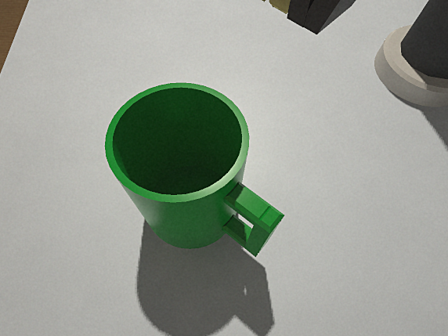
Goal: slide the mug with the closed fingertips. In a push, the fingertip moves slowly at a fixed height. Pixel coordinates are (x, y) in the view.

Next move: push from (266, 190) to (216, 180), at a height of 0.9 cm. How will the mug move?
It slides, and turns counterclockwise by about 35° (seen from above).

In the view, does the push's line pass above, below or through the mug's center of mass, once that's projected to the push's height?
Above it

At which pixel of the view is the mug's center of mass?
(194, 187)

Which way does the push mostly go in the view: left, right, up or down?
left
